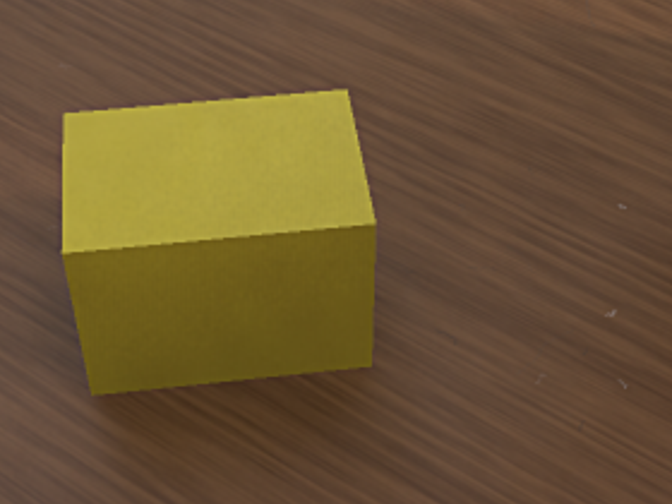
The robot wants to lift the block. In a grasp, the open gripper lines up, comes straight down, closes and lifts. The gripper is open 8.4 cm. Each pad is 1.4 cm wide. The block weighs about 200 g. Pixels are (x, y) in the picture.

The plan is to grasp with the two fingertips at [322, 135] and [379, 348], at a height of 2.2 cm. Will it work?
Yes.
